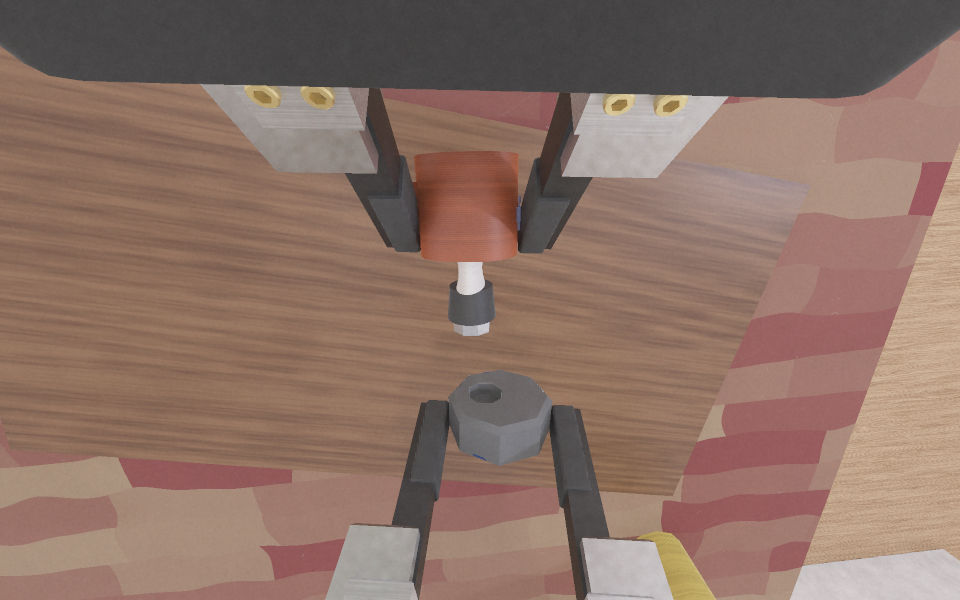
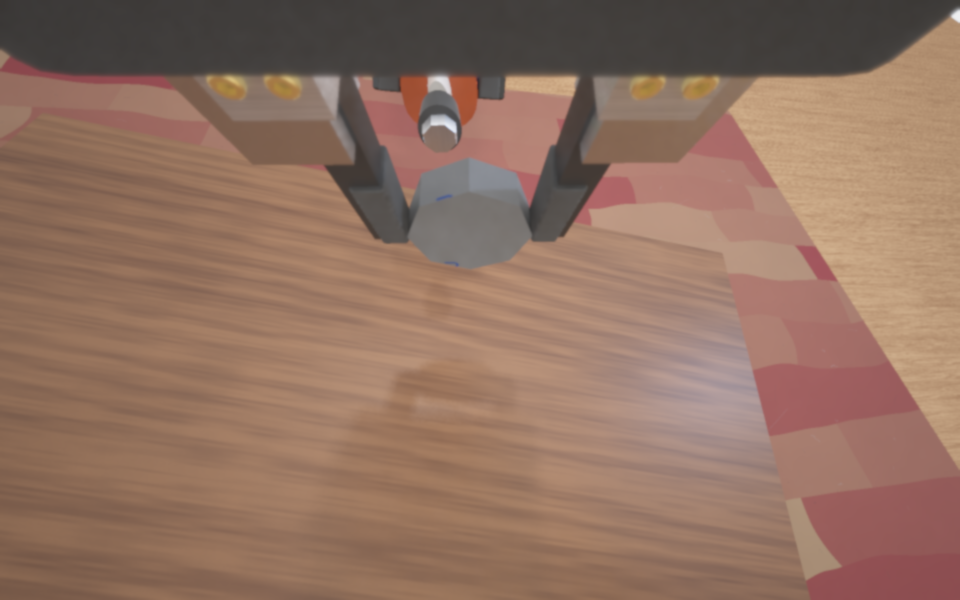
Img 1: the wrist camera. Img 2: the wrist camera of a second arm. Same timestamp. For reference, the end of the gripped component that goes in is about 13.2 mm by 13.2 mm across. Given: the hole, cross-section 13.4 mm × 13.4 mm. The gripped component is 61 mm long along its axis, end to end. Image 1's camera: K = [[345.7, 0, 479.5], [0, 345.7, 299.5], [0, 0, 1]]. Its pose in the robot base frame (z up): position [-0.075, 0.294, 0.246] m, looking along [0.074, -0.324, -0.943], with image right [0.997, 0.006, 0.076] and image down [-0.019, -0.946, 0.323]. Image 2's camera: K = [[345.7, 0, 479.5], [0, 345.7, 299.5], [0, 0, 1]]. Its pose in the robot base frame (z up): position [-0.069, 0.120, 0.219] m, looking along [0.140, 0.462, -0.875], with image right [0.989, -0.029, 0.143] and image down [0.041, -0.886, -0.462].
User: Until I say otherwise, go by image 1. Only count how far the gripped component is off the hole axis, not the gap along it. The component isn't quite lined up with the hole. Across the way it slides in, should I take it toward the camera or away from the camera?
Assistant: away
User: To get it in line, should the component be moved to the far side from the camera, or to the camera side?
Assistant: To the far side from the camera, 3 mm.
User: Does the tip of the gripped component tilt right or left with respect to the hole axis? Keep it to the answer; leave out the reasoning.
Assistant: right
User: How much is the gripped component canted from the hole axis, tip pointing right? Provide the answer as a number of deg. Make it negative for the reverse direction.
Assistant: 2
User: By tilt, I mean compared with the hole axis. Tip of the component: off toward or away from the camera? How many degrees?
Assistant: Toward, 3°
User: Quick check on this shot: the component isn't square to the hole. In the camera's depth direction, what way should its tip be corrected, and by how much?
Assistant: Away from the camera, 3°
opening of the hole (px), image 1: [485, 392]
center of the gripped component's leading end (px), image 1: [472, 329]
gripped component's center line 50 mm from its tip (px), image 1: [468, 191]
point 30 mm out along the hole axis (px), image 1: [486, 326]
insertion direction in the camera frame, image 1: [-0.01, 0.94, 0.35]
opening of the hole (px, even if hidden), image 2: [452, 203]
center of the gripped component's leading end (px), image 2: [439, 139]
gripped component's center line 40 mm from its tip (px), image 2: [439, 81]
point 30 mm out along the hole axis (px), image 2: [453, 146]
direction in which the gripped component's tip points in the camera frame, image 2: [0.06, 0.88, -0.48]
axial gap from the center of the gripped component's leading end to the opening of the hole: 30 mm
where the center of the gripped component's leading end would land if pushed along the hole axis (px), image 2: [437, 197]
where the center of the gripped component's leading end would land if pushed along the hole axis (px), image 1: [472, 396]
